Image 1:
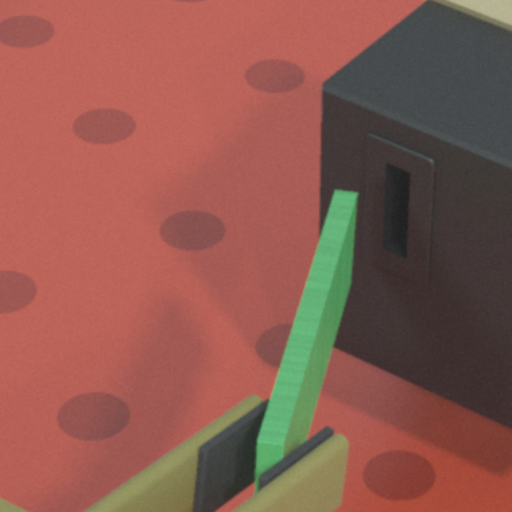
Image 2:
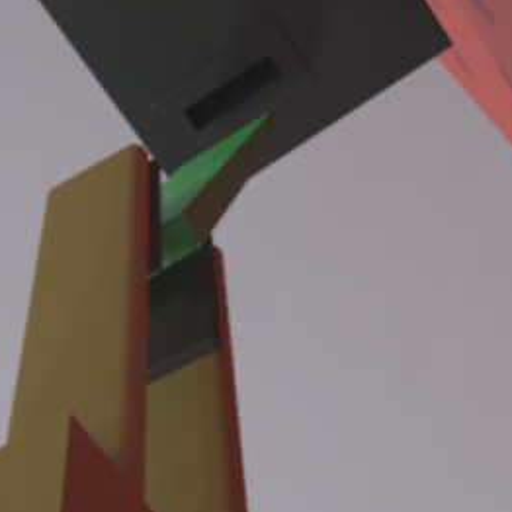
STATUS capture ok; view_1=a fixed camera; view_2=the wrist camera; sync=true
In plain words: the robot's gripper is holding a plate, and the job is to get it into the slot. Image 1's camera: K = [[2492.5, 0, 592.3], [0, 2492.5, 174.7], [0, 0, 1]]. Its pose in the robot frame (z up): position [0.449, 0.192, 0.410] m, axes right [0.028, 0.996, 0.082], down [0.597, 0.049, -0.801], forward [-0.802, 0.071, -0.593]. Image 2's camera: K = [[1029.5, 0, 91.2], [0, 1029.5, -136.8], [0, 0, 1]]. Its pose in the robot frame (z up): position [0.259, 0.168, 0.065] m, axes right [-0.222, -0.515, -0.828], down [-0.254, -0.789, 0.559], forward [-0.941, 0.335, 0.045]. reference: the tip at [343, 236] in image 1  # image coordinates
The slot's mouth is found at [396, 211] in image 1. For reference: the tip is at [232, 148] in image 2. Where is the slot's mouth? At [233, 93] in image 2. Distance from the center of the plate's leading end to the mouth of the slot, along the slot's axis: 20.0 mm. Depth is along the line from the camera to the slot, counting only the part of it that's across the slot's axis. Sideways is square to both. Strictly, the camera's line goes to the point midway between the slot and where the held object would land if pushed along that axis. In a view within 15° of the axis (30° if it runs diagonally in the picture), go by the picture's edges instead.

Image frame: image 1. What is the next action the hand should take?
Swing the plate's back end 16° up in the image and 22° farther from the camera, pivoting on its tip. Shift the plate 3.5 mm down in the image and 4.4 mm farther from the camera. Then push it straight in.
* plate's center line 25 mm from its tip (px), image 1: [325, 297]
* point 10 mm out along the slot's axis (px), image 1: [370, 234]
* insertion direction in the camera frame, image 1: [0.50, -0.48, 0.72]
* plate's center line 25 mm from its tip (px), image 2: [211, 170]
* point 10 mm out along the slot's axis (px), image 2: [242, 112]
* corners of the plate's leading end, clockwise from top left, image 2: [182, 165], [270, 111], [282, 131], [194, 185]
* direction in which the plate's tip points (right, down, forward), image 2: [0.28, 0.10, 0.95]
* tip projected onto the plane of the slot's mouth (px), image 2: [213, 107]
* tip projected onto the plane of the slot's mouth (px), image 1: [395, 190]
